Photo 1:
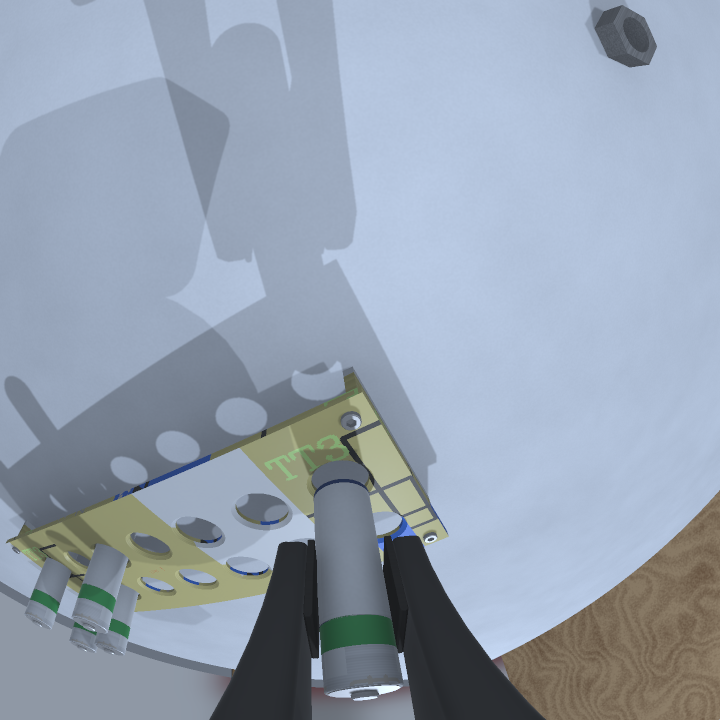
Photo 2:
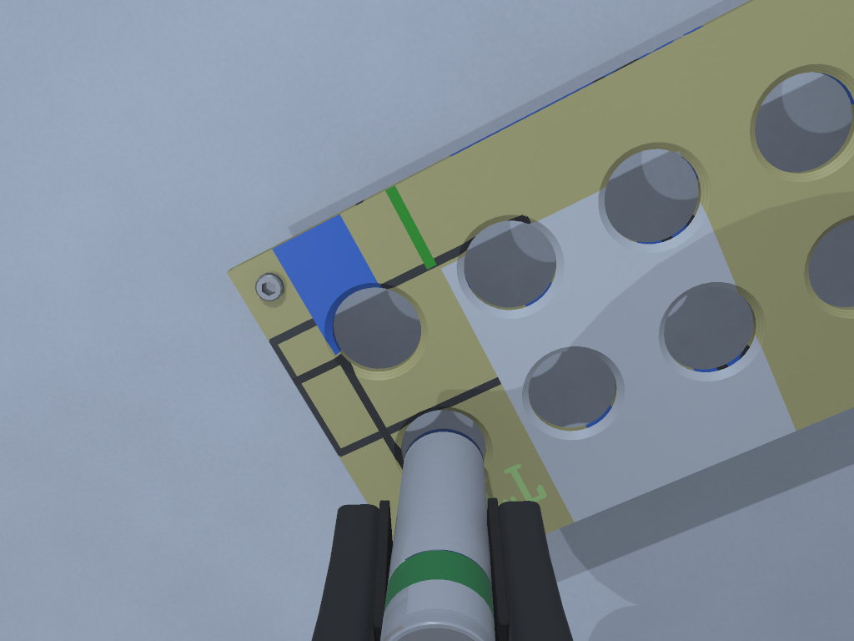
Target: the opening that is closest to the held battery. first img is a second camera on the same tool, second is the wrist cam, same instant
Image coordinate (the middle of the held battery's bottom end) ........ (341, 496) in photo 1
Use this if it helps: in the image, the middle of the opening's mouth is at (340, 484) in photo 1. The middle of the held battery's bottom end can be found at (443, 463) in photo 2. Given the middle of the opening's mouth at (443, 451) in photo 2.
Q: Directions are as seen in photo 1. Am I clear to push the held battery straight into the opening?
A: Yes. It's lined up and straight, so push it straight in.
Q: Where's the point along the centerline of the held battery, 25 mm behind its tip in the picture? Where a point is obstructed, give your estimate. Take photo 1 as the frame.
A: (350, 581)
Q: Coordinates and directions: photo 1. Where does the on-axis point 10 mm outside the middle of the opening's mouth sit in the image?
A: (344, 513)
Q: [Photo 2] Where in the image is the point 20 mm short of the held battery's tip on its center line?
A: (441, 528)
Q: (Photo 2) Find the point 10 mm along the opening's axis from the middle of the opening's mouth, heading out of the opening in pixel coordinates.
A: (442, 479)
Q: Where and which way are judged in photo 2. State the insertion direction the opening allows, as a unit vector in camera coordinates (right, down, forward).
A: [0.04, -0.32, 0.95]
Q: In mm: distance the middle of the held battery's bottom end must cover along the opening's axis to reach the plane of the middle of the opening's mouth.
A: 4 mm
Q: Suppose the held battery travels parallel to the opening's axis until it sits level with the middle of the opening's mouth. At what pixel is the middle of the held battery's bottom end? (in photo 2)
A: (444, 452)
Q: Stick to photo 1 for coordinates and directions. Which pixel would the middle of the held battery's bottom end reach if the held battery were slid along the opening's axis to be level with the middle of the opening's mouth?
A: (340, 483)
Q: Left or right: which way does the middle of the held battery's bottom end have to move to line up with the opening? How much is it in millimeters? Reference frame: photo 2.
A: 0 mm
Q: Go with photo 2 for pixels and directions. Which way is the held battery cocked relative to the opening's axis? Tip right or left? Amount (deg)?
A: 0°
